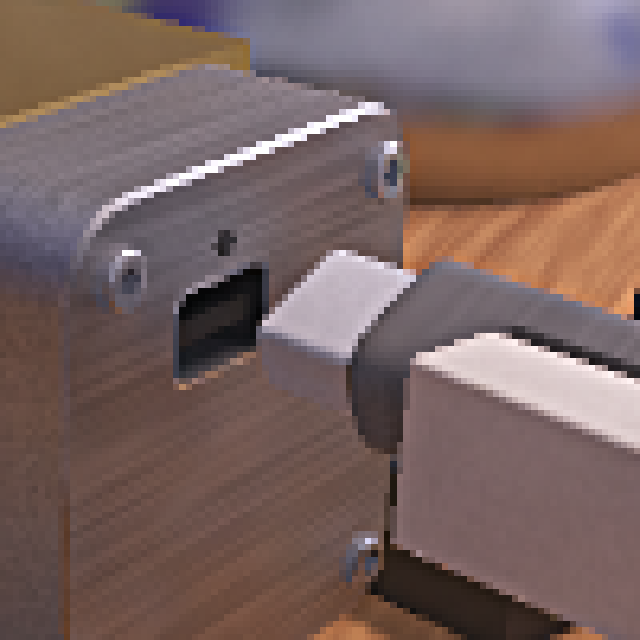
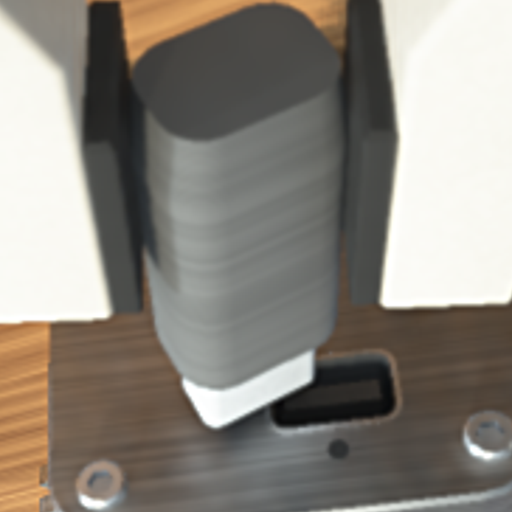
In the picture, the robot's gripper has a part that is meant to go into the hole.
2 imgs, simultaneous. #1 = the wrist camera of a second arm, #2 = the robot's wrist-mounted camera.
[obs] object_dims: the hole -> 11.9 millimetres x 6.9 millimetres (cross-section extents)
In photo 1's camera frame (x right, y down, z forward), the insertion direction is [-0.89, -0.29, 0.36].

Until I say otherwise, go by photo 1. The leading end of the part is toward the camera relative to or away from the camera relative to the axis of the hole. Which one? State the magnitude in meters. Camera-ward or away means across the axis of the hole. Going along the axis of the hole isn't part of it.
away, 0.0072 m
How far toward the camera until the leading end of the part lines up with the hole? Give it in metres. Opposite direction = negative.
0.0072
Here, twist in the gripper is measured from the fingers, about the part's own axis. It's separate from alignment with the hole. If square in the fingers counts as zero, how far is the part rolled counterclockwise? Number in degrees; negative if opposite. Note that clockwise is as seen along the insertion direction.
27
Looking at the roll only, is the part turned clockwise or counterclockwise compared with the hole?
counterclockwise
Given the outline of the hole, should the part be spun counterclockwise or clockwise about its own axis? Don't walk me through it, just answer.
clockwise
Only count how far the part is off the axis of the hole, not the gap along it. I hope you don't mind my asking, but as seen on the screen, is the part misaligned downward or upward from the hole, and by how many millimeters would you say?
Upward, 2.1 mm
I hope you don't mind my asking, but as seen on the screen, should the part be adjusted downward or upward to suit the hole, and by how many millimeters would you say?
Downward, 2.1 mm
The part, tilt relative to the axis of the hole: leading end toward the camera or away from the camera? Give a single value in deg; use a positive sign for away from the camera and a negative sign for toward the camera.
6
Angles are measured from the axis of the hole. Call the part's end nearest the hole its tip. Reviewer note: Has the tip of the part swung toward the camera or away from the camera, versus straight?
The tip has swung 6° away from the camera.
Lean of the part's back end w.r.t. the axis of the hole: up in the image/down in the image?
down
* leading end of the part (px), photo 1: [305, 317]
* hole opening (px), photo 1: [221, 322]
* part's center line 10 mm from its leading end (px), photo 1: [407, 353]
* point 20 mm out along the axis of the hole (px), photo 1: [450, 386]
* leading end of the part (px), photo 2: [248, 378]
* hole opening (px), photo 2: [331, 390]
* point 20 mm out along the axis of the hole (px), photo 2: [310, 278]
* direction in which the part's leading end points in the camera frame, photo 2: [0.04, 0.57, 0.82]
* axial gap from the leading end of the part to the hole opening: 0.0028 m
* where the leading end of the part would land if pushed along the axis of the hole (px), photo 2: [252, 392]
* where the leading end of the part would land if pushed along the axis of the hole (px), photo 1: [275, 309]
